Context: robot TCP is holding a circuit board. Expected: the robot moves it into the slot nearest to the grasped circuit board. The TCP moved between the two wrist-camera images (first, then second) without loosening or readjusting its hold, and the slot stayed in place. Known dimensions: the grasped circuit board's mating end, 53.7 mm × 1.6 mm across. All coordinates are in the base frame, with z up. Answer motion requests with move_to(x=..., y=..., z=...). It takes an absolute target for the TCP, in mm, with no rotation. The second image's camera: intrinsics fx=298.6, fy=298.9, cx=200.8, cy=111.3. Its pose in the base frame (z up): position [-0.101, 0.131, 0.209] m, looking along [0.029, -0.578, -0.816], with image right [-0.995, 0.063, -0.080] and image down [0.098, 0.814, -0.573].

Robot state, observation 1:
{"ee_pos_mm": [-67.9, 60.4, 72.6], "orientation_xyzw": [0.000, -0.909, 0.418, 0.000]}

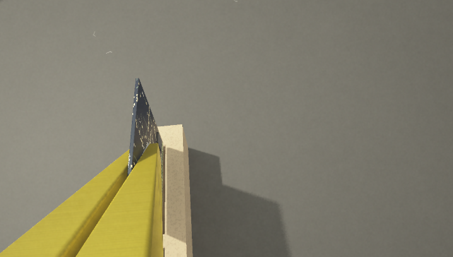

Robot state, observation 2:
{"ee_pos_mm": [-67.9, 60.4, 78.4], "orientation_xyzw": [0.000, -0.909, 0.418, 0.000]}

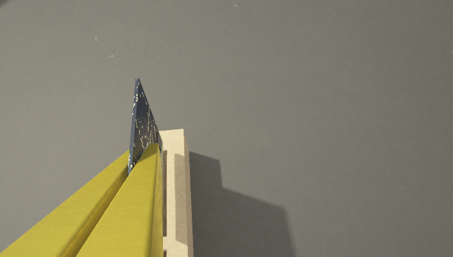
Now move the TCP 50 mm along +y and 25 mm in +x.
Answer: move_to(x=-42.9, y=110.4, z=78.4)

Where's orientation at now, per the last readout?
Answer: [0.000, -0.909, 0.418, 0.000]
